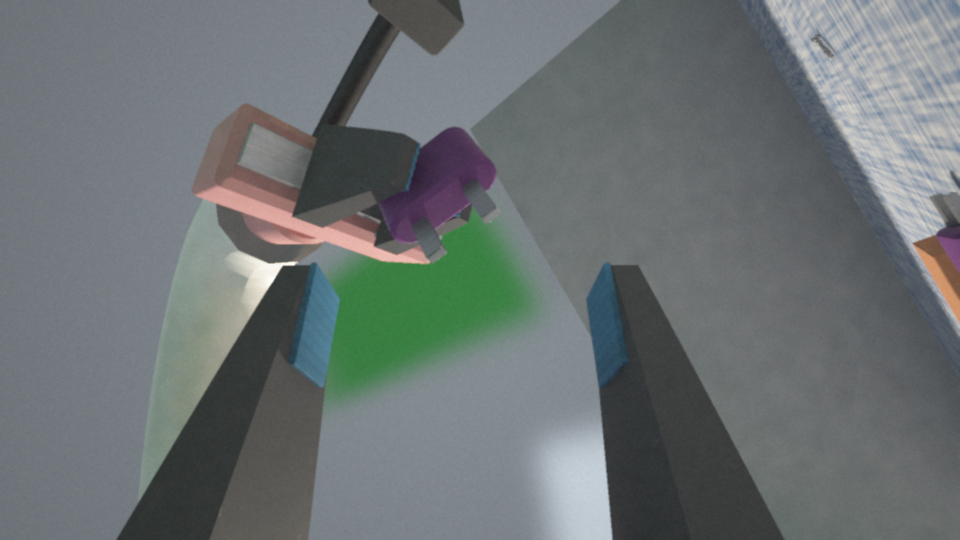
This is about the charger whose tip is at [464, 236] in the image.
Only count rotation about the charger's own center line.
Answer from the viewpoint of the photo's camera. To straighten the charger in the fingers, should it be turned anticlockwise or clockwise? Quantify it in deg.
Anticlockwise, 19.1°
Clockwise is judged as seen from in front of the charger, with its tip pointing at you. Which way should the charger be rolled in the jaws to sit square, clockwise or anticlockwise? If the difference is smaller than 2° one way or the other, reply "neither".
Anticlockwise
